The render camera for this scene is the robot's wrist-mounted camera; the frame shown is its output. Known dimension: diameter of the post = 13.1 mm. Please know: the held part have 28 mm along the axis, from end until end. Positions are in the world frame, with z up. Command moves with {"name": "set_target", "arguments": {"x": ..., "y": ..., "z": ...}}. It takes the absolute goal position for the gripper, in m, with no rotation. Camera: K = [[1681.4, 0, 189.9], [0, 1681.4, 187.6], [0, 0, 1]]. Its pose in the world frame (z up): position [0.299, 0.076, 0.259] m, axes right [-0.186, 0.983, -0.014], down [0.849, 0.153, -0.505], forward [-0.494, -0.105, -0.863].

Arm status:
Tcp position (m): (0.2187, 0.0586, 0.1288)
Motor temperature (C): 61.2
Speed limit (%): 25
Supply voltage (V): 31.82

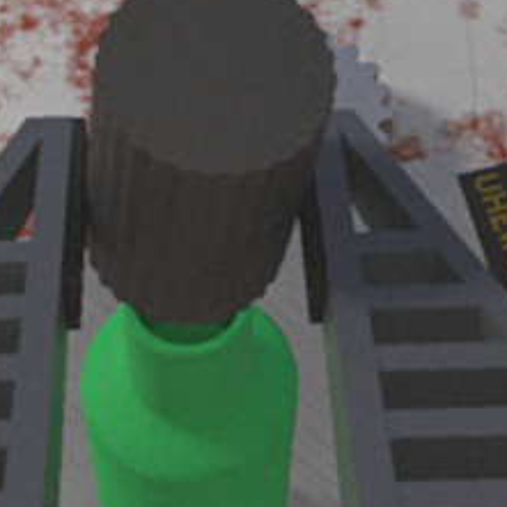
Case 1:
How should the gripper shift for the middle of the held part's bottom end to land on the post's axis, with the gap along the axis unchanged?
{"name": "set_target", "arguments": {"x": 0.2187, "y": 0.0585, "z": 0.1288}}

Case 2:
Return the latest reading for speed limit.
25%
